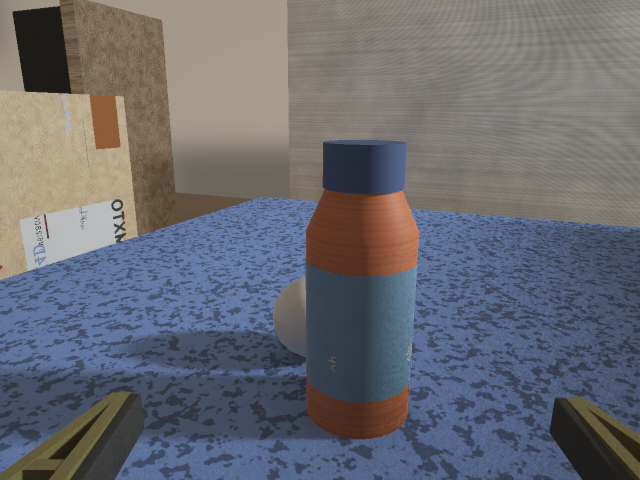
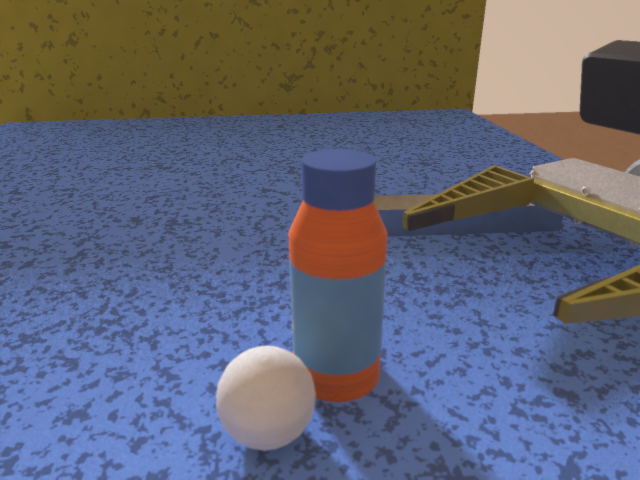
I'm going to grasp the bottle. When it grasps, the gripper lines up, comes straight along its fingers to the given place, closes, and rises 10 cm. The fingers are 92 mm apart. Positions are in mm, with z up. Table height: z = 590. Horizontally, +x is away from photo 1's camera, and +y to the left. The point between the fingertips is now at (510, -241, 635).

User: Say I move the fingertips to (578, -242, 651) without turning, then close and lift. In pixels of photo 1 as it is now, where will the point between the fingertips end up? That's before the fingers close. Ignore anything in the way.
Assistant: (339, 256)

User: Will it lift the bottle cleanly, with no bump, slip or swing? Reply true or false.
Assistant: true
